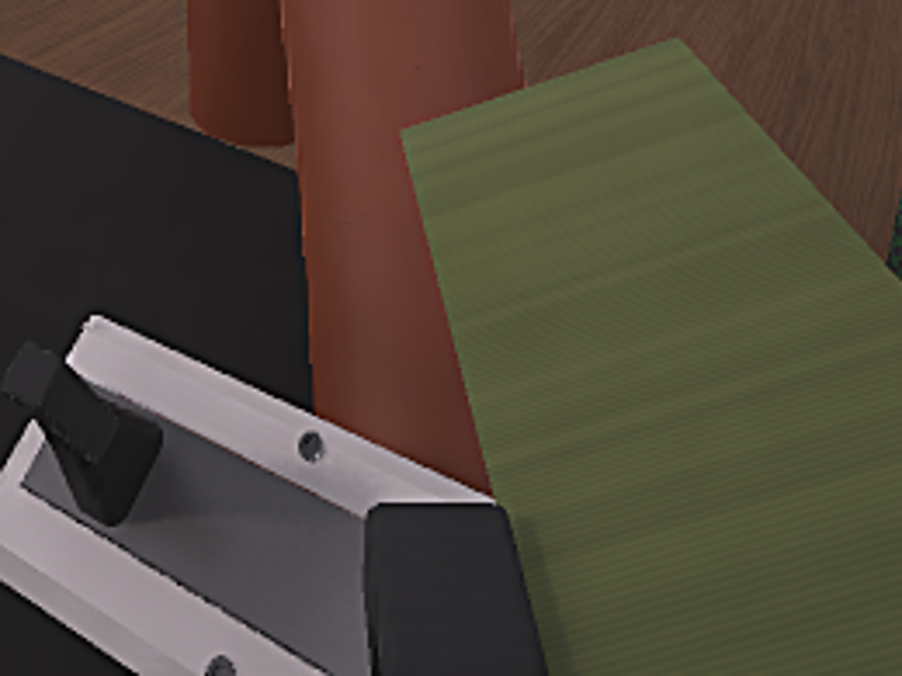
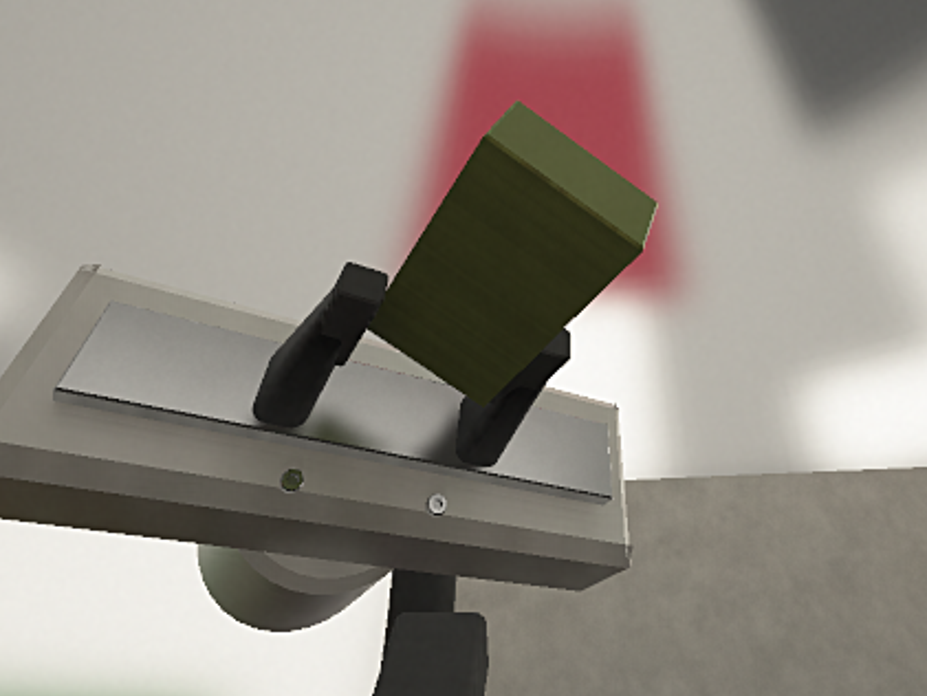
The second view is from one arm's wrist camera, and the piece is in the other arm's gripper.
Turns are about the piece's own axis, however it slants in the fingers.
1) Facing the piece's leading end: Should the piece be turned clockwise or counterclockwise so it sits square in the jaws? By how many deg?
Counterclockwise, 21.0°
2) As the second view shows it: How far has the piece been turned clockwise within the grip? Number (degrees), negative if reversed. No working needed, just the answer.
21.0
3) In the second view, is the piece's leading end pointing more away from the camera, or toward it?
Toward
